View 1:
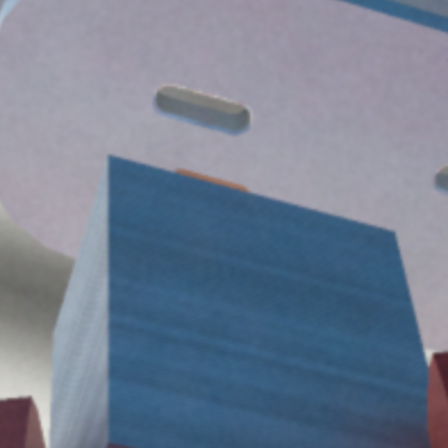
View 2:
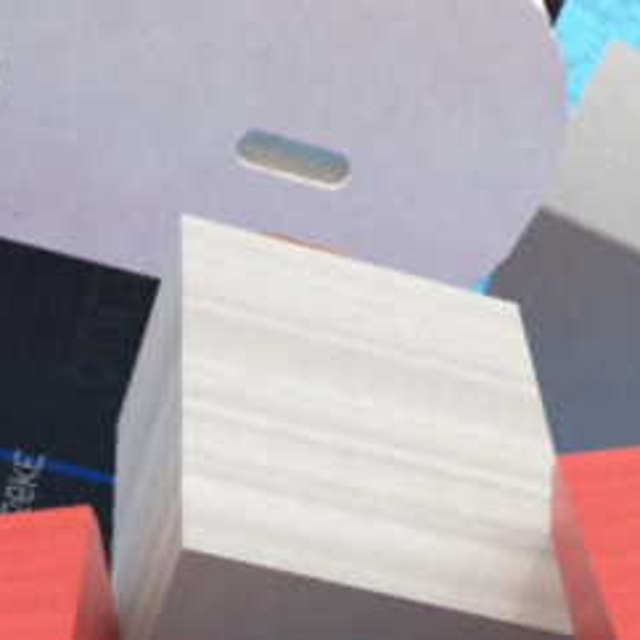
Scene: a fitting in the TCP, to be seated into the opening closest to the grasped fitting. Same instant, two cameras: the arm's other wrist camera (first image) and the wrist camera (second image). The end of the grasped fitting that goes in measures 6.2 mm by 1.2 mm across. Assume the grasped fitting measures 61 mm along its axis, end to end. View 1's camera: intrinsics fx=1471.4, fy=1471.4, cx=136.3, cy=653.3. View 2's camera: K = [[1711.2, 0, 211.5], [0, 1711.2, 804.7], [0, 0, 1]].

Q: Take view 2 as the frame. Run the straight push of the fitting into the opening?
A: Yes. It's lined up and straight, so push it straight in.
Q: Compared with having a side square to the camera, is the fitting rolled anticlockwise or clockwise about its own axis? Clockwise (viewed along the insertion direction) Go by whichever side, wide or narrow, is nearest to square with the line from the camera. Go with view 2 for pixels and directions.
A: Clockwise
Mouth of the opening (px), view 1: (202, 109)
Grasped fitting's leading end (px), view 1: (210, 184)
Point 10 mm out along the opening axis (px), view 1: (209, 182)
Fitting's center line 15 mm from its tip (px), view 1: (222, 313)
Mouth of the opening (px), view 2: (293, 160)
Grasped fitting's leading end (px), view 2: (301, 249)
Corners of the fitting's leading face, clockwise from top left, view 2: (261, 230), (346, 253), (340, 269), (255, 246)
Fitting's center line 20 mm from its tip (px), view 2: (320, 458)
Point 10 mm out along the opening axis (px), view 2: (301, 243)
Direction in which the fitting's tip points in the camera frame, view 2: [-0.01, -0.73, 0.68]
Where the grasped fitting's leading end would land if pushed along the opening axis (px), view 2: (292, 162)
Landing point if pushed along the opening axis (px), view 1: (203, 108)
